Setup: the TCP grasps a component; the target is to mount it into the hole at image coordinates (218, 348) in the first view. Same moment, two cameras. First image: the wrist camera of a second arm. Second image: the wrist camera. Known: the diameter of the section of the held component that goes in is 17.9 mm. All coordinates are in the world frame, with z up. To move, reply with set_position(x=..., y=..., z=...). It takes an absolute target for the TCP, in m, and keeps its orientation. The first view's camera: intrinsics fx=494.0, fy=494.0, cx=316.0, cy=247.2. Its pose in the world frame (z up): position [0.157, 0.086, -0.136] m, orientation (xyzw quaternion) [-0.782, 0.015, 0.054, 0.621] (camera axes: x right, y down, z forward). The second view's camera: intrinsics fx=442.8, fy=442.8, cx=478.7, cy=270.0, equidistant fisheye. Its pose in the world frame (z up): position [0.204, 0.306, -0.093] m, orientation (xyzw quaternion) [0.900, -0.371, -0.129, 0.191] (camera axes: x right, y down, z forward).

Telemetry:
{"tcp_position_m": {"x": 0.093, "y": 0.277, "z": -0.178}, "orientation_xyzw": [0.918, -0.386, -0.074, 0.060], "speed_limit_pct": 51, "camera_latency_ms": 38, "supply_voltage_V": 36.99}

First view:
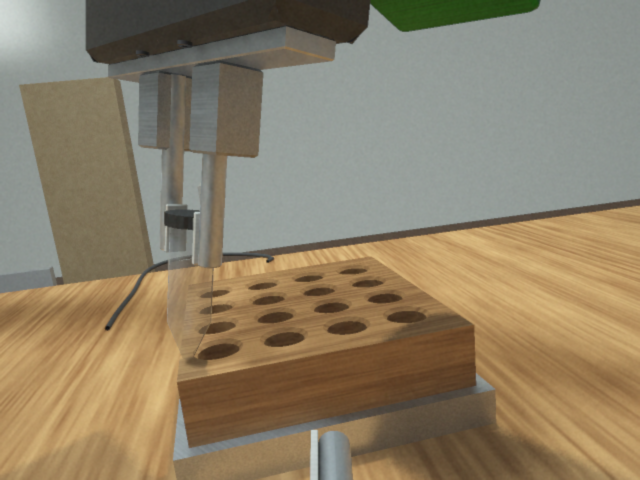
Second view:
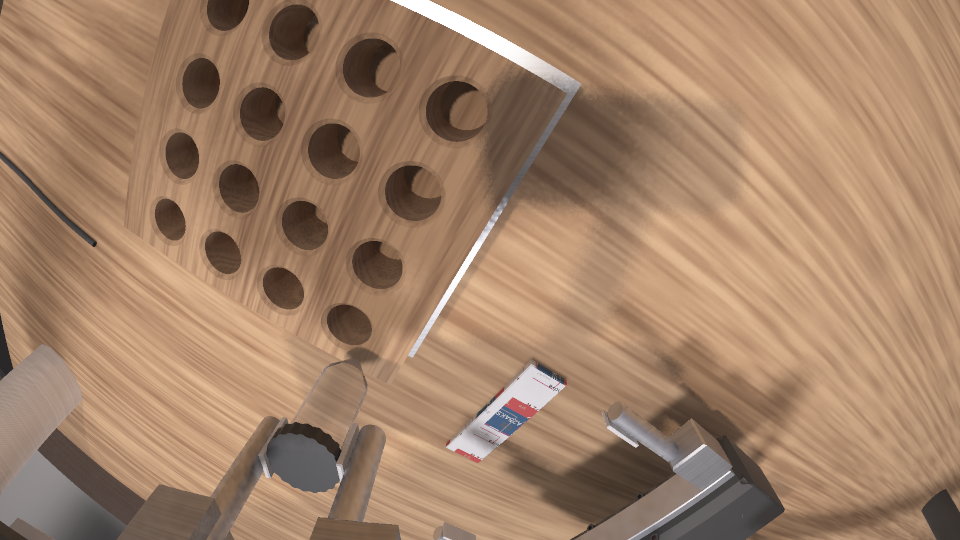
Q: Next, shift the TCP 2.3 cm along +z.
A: set_position(x=0.093, y=0.277, z=-0.155)

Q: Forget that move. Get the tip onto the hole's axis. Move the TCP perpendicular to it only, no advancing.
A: set_position(x=0.103, y=0.288, z=-0.178)

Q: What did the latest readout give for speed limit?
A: 51%
